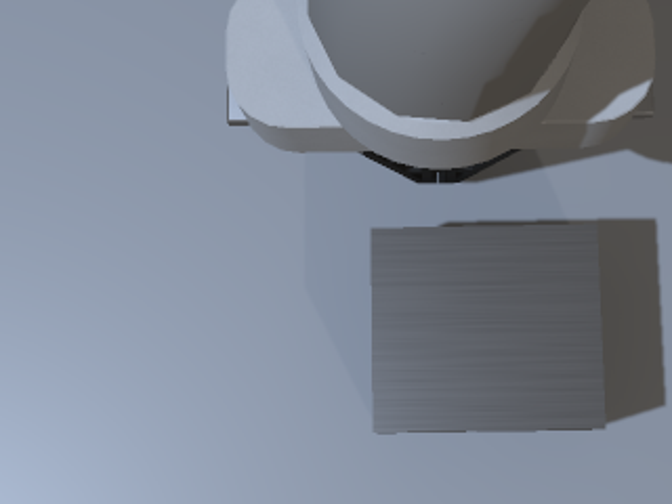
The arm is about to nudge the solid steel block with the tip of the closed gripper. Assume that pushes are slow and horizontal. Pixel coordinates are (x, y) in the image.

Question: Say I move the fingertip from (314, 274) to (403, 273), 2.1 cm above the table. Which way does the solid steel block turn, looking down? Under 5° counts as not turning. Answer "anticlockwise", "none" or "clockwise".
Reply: clockwise
